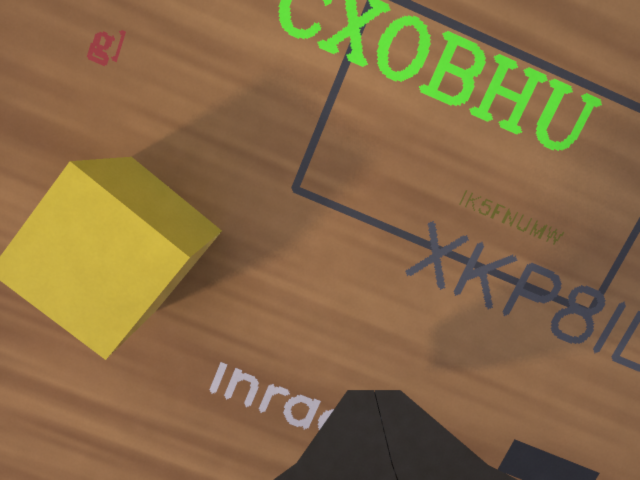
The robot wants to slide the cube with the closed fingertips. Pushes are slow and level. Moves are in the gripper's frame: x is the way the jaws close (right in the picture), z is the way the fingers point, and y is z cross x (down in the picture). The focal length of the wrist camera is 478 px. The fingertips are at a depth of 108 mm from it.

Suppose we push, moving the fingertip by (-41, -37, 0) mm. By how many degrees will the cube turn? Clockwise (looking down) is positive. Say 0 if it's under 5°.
-29
